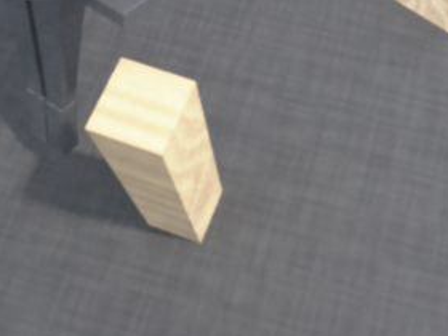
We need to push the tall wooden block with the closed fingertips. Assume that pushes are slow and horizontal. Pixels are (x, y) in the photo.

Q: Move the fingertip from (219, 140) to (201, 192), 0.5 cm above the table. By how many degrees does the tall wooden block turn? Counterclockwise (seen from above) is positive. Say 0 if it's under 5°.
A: -14
